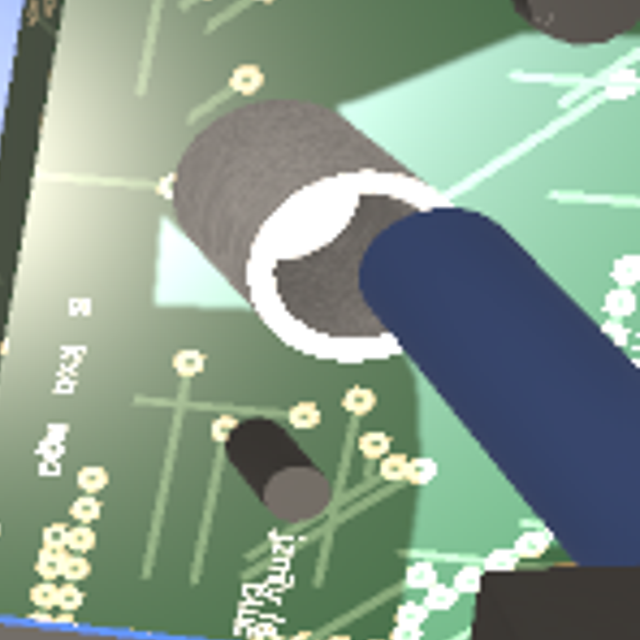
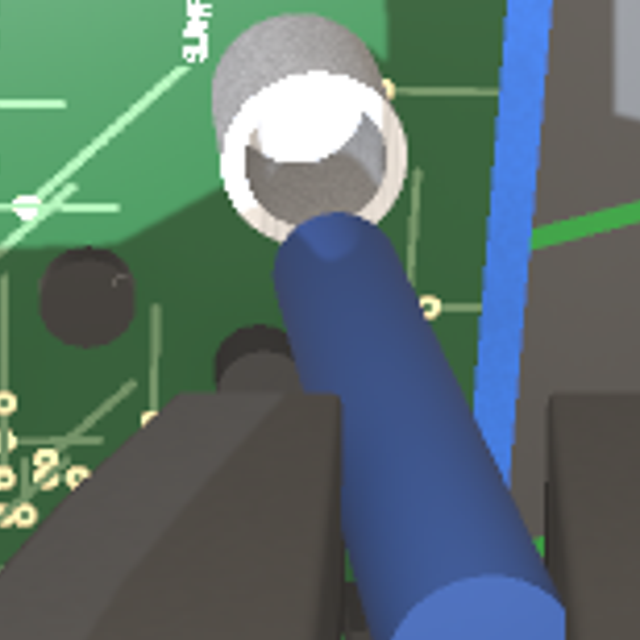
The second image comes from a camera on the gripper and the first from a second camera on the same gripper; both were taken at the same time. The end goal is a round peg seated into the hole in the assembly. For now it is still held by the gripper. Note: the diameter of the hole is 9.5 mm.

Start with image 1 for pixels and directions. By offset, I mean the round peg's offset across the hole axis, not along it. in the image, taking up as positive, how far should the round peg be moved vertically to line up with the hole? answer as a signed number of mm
-4 mm
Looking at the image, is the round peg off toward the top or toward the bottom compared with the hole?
It's off toward the top of the image.
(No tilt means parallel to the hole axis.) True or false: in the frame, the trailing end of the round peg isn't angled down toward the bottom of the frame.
False
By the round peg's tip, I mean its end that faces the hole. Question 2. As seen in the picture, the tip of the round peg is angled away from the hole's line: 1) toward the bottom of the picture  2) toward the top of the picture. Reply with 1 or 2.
2
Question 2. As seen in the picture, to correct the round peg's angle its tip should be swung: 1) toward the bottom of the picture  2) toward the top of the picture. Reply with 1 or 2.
1
